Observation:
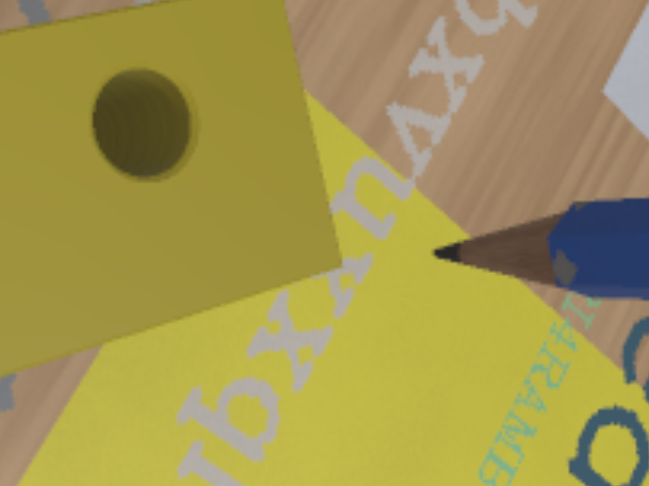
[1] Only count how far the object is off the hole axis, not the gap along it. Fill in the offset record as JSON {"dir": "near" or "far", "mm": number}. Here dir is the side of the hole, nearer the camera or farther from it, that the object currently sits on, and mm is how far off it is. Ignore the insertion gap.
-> {"dir": "far", "mm": 24}
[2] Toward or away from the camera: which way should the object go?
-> Toward the camera
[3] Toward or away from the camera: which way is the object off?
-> Away from the camera
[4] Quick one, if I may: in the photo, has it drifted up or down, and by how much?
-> Down, 15 mm
